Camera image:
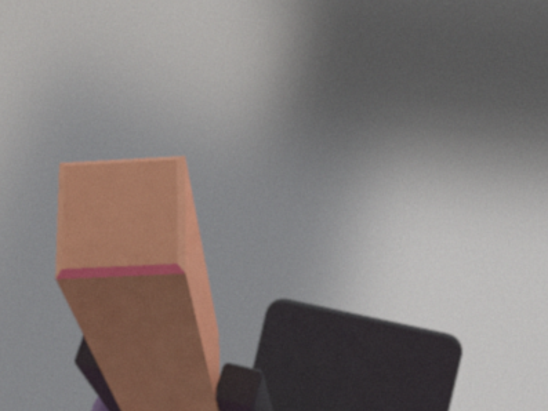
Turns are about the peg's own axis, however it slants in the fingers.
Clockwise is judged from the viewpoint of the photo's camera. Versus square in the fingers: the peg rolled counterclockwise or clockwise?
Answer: Counterclockwise
